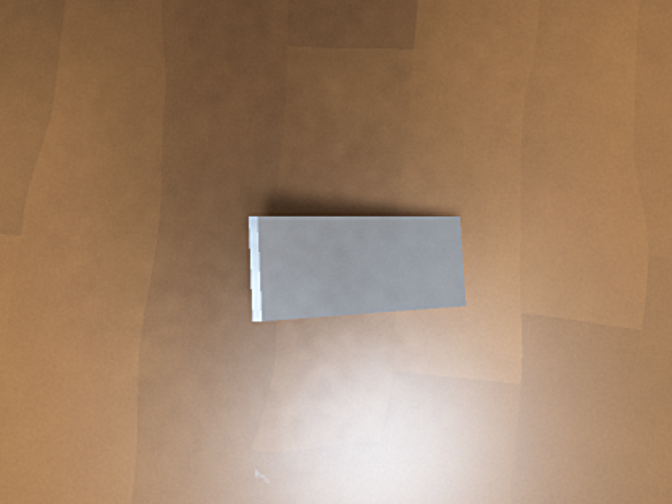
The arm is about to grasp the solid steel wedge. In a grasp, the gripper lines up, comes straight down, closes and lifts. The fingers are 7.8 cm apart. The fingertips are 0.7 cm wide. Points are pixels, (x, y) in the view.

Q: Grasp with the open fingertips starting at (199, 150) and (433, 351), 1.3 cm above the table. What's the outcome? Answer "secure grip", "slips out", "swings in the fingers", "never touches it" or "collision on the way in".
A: slips out
